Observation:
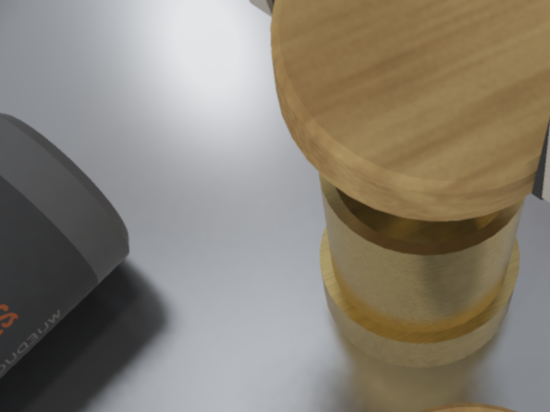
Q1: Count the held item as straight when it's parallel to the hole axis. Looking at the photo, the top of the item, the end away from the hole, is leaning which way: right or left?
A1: right
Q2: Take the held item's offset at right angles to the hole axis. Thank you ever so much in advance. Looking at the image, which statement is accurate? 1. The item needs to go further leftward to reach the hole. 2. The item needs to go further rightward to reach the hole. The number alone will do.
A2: 2
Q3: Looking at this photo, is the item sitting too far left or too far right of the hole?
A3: It's sitting too far left.
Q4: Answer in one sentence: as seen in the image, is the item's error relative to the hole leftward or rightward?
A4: Its error is leftward.
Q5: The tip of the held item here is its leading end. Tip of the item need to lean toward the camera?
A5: Yes
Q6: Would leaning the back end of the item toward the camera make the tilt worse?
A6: Yes
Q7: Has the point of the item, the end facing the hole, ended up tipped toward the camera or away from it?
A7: Away from it
